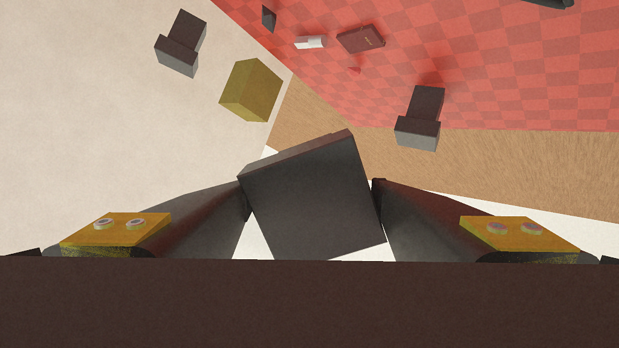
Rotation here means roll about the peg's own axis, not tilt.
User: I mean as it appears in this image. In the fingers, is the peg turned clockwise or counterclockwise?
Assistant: Counterclockwise
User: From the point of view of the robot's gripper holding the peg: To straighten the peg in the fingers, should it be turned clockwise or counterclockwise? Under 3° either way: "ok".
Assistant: Clockwise
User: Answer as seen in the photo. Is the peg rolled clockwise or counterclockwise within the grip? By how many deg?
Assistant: 20° counterclockwise
